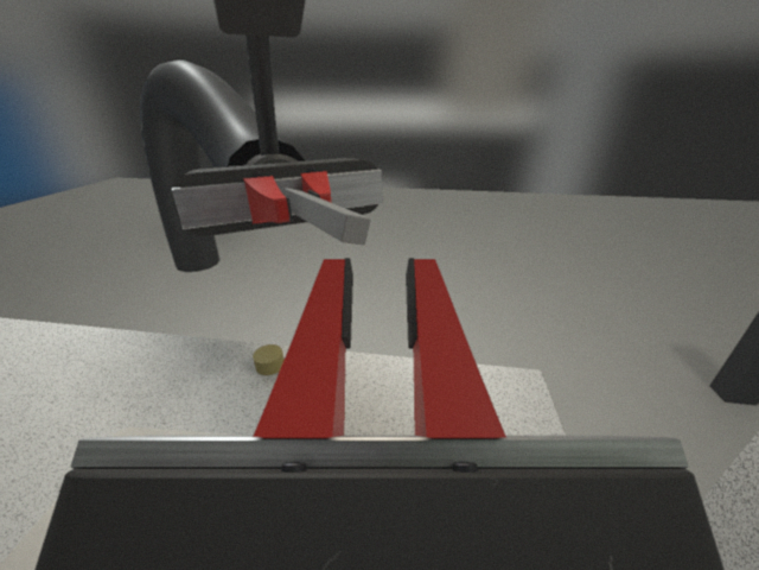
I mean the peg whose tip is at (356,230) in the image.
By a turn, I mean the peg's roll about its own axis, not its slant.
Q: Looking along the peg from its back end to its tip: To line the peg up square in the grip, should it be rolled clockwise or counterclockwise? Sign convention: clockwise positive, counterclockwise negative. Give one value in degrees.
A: 18
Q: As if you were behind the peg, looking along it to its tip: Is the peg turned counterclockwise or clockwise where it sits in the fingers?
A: Counterclockwise
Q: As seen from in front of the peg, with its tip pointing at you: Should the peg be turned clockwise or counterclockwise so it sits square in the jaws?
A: Counterclockwise
